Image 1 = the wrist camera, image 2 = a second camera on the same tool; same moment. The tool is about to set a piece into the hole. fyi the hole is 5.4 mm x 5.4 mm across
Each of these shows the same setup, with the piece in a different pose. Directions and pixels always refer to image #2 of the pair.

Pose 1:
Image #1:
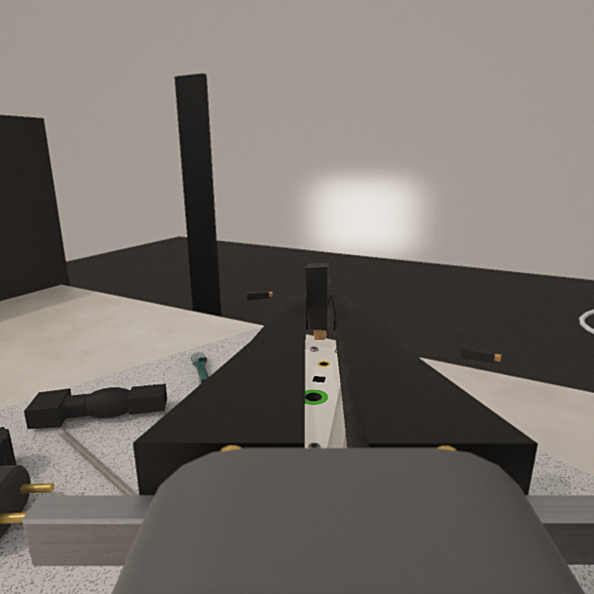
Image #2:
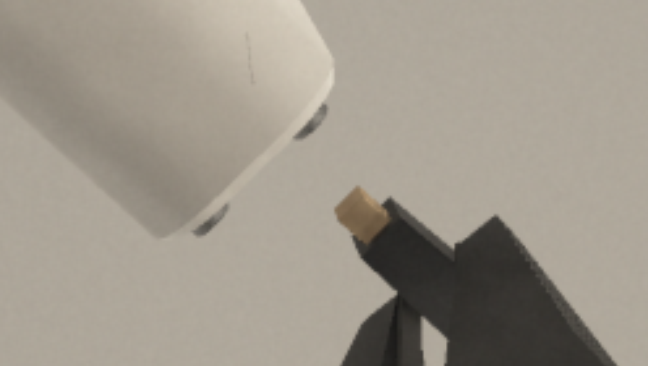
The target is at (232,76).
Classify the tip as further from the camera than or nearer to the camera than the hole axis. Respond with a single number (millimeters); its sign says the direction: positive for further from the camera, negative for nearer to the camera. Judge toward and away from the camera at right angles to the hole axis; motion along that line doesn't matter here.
-3

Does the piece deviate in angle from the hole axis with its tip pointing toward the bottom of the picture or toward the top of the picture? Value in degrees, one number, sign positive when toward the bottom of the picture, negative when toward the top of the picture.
3
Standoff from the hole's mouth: 21 mm

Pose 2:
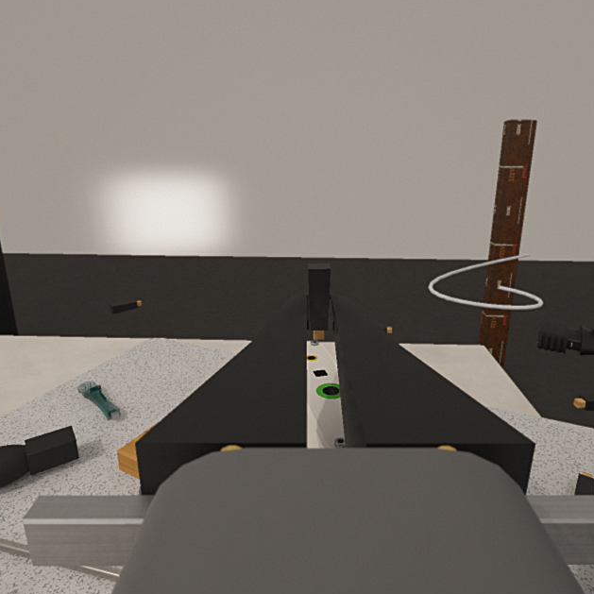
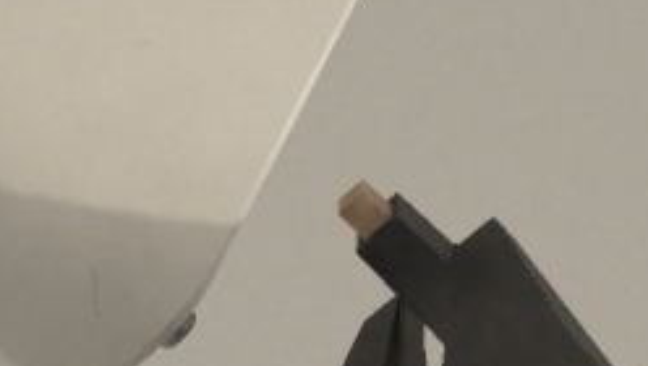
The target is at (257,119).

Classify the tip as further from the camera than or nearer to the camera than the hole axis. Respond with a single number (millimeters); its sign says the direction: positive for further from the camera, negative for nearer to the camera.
2

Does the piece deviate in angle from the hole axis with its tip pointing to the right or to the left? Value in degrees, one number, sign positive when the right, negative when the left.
-1
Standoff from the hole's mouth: 16 mm

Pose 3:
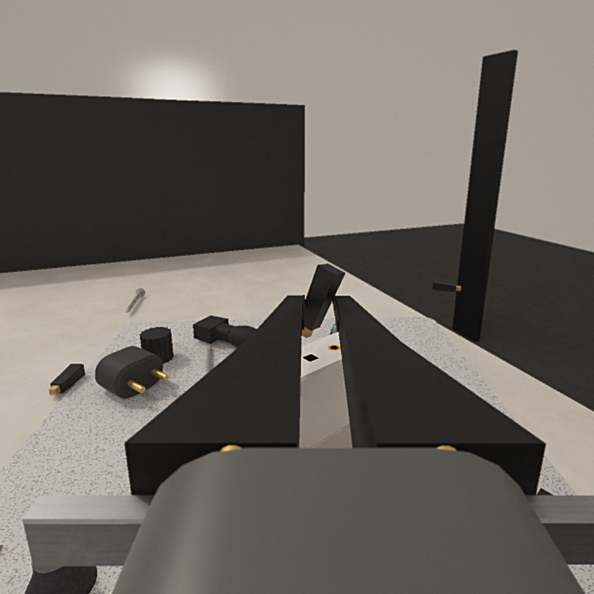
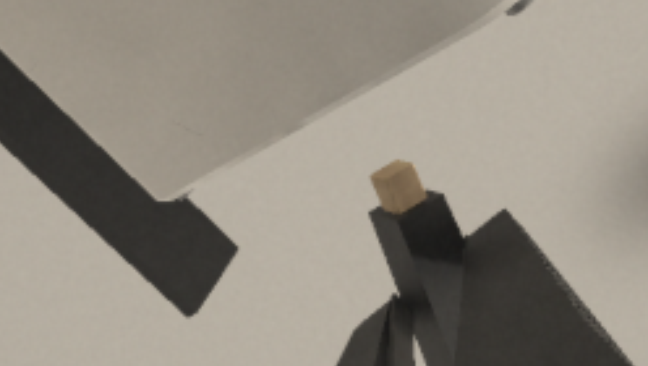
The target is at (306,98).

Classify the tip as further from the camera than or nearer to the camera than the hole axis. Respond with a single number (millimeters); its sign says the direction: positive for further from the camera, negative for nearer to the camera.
-5

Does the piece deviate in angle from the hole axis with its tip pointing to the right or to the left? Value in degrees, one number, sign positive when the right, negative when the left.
20
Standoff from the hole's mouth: 13 mm

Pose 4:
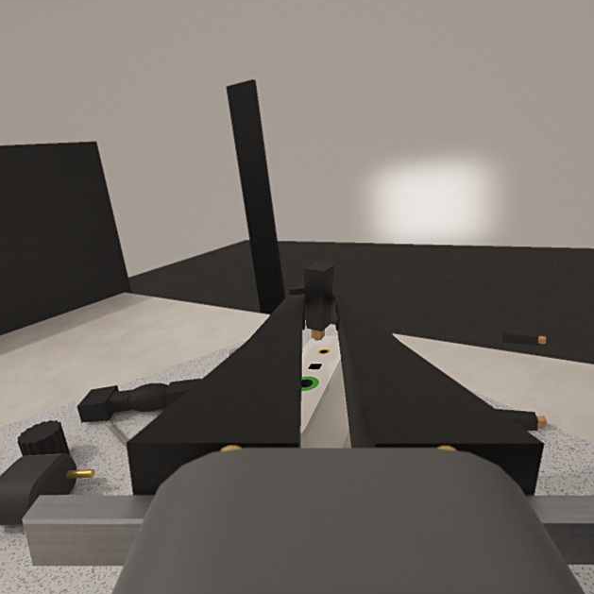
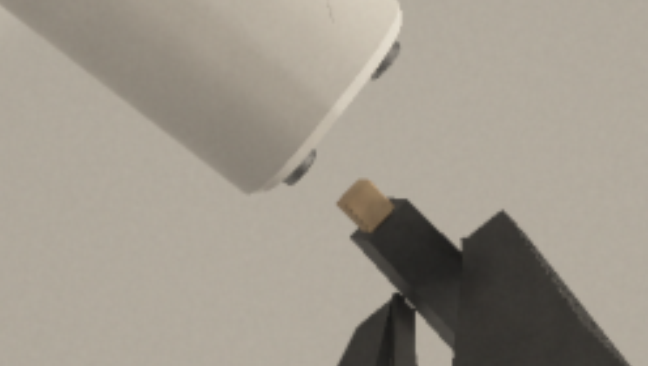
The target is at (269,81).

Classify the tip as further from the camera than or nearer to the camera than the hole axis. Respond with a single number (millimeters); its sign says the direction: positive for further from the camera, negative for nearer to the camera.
-4

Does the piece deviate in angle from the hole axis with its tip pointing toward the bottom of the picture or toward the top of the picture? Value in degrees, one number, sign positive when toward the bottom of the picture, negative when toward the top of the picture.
-7
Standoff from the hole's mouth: 17 mm
